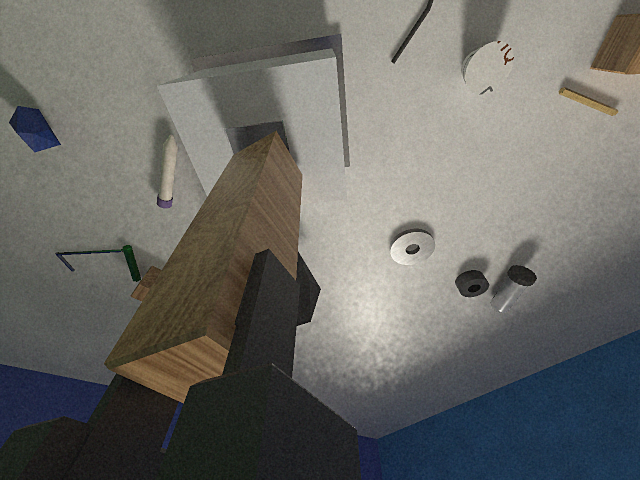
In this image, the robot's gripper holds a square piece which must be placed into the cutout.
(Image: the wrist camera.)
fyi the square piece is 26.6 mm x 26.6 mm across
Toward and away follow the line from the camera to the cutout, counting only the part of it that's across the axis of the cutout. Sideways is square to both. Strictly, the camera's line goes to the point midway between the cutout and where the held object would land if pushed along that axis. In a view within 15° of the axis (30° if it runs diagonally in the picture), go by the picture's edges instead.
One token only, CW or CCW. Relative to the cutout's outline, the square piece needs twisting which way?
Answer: CW

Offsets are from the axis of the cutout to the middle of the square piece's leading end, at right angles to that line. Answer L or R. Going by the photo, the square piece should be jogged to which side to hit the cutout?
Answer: L

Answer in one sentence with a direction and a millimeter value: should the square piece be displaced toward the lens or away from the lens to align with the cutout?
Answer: It should be displaced 1.8 mm toward the lens.

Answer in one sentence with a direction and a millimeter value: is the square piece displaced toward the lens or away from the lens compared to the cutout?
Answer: It is displaced 1.8 mm away from the lens.
